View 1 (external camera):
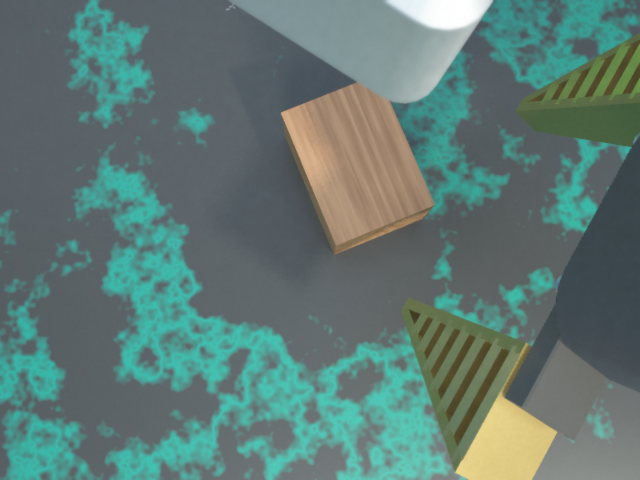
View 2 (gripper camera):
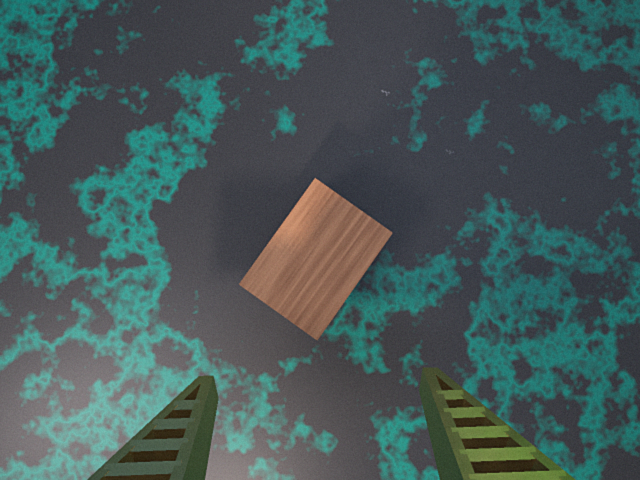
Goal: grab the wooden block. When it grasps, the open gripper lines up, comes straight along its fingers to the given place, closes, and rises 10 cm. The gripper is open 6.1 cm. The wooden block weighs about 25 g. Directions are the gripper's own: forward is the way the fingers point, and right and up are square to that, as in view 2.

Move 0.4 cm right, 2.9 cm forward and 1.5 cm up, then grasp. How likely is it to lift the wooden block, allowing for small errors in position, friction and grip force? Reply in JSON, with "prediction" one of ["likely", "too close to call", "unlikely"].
{"prediction": "unlikely"}
